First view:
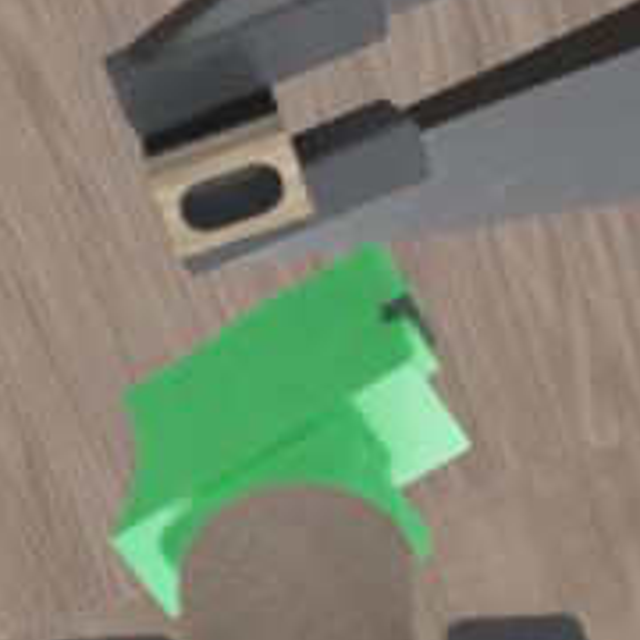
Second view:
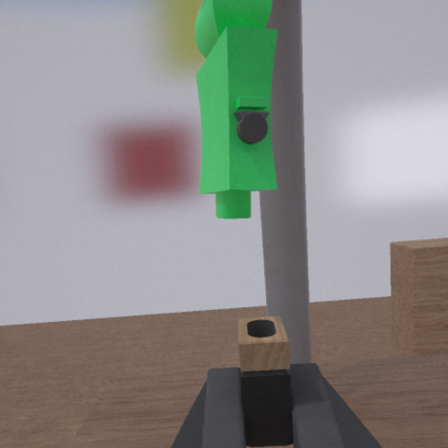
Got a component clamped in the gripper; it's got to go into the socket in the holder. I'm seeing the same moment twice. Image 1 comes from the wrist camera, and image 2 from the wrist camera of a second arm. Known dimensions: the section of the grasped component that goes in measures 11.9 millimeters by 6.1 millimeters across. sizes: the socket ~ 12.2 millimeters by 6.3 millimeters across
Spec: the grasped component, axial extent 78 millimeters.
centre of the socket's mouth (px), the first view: [231, 197]
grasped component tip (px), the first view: [268, 330]
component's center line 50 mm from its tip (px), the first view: [302, 613]
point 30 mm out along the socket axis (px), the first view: [262, 312]
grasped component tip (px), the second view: [233, 217]
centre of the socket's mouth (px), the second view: [261, 328]
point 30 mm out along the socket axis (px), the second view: [252, 193]
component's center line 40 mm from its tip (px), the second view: [230, 16]
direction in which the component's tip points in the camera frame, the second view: [0.02, 0.99, 0.16]
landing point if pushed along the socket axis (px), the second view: [241, 328]
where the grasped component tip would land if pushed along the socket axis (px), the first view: [242, 233]
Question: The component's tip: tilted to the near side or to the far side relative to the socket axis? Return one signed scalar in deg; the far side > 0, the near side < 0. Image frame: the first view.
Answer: +2.9
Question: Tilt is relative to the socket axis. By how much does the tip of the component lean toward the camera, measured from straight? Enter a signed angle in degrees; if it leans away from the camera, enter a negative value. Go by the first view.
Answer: -2.9°
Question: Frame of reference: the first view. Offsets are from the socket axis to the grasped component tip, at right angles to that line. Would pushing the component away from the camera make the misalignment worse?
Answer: Yes
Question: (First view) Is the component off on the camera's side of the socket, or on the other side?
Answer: the other side
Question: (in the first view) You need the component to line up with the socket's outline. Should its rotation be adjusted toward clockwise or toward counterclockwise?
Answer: It should be adjusted toward clockwise.
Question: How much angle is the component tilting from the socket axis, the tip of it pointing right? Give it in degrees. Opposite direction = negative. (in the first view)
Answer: +3.3
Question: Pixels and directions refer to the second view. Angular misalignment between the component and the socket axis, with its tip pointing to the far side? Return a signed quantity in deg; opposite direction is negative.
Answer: -3.1
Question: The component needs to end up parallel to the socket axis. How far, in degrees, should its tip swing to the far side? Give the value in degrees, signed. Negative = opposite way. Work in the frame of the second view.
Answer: +3.1
